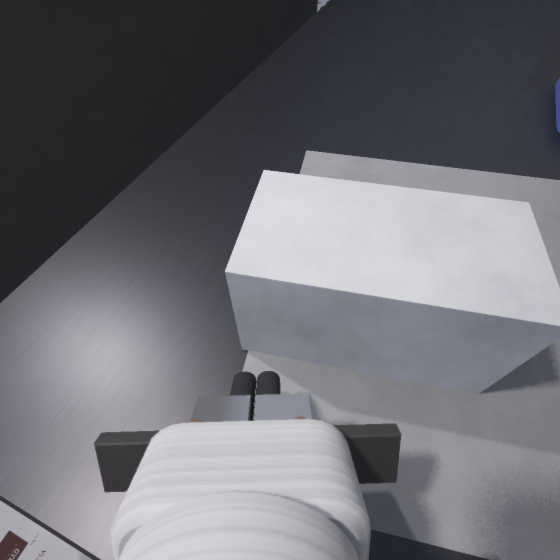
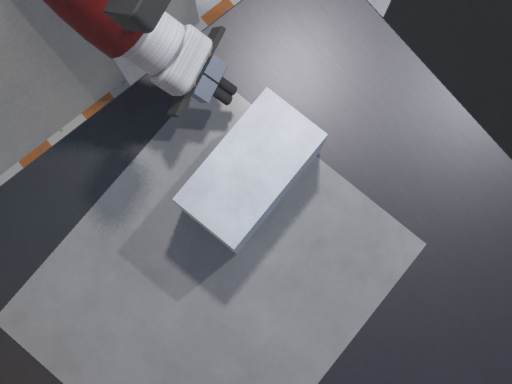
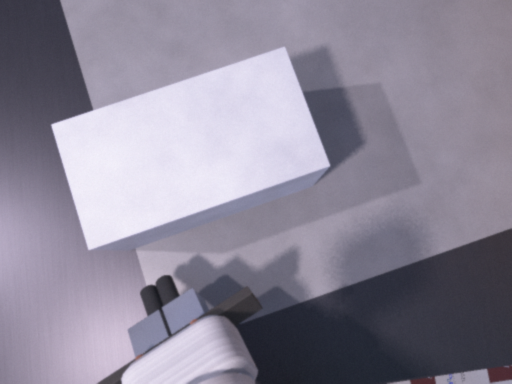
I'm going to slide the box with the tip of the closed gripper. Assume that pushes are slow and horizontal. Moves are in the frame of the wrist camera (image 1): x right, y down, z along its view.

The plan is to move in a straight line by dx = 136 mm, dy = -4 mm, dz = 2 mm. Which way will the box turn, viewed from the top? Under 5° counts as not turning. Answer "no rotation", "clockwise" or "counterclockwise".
no rotation
